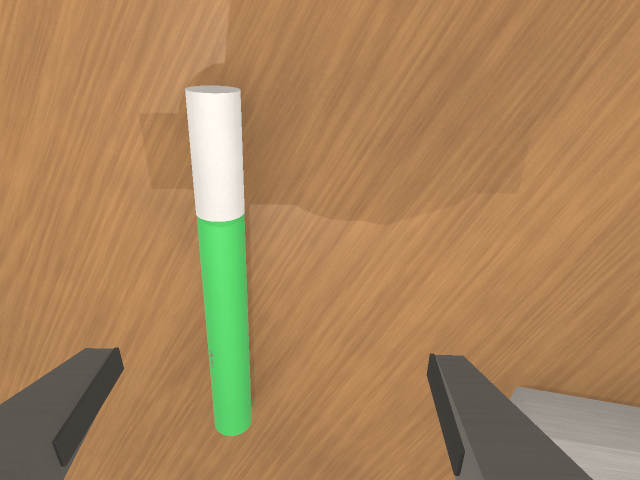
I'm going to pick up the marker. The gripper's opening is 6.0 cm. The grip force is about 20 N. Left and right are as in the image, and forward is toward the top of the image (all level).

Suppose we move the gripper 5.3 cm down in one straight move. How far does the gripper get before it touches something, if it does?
All the way

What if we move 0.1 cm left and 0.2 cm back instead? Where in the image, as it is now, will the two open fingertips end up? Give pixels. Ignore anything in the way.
(117, 366) and (419, 372)
